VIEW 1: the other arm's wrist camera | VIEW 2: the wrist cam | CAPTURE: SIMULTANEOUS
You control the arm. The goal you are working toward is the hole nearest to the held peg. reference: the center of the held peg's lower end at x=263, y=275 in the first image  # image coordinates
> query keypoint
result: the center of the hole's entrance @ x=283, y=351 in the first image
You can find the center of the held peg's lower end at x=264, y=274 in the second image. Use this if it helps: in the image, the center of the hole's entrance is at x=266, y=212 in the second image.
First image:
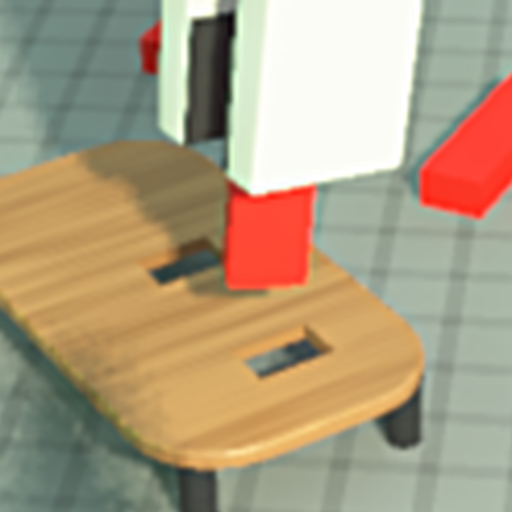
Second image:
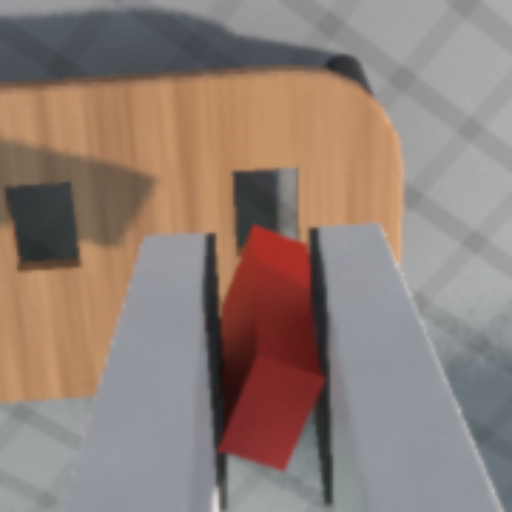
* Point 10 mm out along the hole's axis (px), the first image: x=280, y=285
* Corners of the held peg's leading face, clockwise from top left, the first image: x=221, y=264, x=298, y=264, x=306, y=285, x=228, y=286
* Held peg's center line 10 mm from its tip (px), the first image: x=269, y=202
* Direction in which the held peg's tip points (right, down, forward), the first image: [-0.04, 0.86, 0.51]
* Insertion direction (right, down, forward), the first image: [0.07, 0.78, 0.62]
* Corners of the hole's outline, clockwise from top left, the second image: x=232, y=171, x=298, y=167, x=299, y=252, x=236, y=256
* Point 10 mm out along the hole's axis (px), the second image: x=274, y=254
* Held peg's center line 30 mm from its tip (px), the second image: x=270, y=395
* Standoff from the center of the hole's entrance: 11.5 mm
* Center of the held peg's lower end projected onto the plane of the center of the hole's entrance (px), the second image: x=255, y=225
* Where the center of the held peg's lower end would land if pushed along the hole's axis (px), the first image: x=267, y=350

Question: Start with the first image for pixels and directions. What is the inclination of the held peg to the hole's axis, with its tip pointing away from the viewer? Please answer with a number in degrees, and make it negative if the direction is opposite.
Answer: -7

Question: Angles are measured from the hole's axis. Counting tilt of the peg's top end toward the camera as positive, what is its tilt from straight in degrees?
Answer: -7°

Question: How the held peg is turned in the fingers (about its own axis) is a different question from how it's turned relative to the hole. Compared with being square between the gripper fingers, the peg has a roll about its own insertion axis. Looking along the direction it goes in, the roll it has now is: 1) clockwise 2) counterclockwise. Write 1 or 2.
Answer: 1

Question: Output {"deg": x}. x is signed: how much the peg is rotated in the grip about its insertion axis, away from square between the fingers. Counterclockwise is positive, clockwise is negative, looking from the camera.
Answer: {"deg": -23}

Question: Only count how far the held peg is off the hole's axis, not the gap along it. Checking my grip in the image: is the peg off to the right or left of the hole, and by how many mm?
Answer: Left, 2.0 mm

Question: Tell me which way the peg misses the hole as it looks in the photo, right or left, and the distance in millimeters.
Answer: Left, 2.0 millimeters

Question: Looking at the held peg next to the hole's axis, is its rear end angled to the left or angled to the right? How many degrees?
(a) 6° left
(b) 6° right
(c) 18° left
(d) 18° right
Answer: b

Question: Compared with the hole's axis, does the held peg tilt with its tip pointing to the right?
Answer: No

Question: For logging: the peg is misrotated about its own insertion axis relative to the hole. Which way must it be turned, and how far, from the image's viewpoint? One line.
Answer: counterclockwise 23 degrees

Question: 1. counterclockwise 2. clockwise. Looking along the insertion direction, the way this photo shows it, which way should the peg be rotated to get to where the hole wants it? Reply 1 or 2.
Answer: 1

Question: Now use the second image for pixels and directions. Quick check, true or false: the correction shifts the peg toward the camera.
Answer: True

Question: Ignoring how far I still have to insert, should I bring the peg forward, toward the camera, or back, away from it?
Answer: I should bring it forward.

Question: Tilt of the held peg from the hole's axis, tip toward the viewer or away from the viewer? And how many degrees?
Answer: Away, 9°

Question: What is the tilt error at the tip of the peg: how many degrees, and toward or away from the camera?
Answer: 9° away from the camera

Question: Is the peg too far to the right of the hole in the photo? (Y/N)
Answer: N

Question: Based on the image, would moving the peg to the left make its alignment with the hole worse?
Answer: Yes
